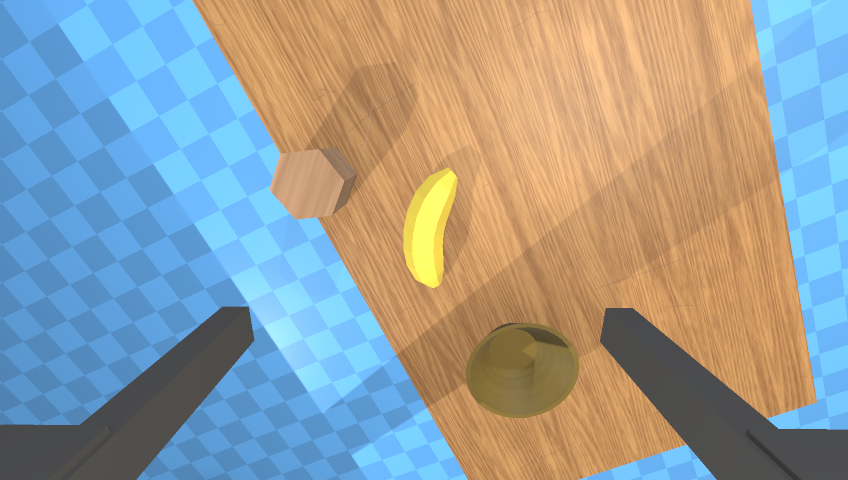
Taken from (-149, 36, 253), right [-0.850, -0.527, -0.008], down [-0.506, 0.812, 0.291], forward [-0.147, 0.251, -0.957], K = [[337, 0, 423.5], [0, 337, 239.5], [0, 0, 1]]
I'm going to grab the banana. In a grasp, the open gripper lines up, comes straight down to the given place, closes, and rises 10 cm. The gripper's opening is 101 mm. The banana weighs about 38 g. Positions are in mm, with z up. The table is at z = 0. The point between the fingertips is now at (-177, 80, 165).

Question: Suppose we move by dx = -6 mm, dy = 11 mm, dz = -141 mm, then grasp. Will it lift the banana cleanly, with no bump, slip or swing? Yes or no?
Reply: No

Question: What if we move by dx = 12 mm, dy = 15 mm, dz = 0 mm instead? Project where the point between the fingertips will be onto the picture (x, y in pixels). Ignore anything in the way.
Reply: (366, 339)

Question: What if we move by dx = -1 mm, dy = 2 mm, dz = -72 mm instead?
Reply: (426, 250)

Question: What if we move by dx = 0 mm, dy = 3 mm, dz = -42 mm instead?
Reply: (423, 273)

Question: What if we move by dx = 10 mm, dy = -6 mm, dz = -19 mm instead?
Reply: (411, 264)
